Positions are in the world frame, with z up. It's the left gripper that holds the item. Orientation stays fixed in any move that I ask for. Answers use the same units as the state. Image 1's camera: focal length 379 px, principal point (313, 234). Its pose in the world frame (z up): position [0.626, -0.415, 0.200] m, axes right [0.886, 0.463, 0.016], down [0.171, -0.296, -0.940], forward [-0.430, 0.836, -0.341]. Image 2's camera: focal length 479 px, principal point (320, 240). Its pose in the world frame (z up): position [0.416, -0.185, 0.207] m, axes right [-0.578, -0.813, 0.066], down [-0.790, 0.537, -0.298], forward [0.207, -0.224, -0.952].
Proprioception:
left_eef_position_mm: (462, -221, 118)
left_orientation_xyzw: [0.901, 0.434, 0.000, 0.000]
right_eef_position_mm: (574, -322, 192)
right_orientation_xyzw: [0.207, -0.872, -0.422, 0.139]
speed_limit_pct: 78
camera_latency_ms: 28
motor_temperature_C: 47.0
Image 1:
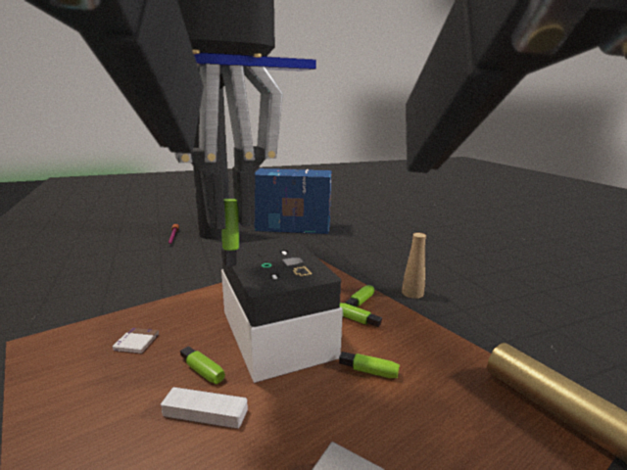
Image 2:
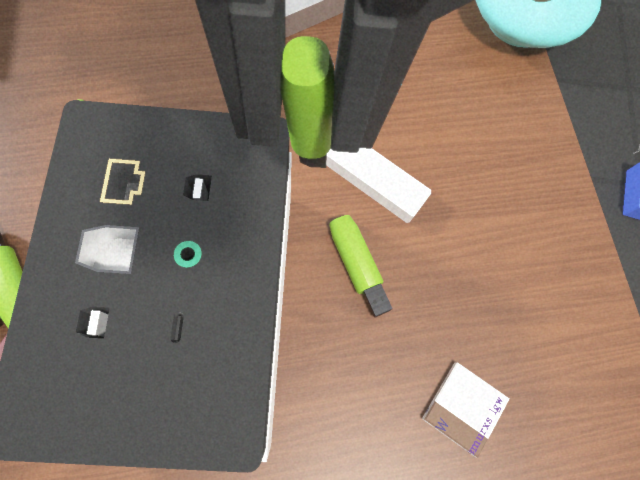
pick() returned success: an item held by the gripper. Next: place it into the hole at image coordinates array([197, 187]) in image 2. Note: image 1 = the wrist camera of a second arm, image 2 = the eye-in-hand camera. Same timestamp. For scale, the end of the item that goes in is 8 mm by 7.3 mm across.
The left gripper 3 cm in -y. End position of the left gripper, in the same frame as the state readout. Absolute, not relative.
(462, -251, 118)
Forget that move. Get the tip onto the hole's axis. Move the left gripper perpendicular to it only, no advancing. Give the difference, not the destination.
(17, 30, 0)
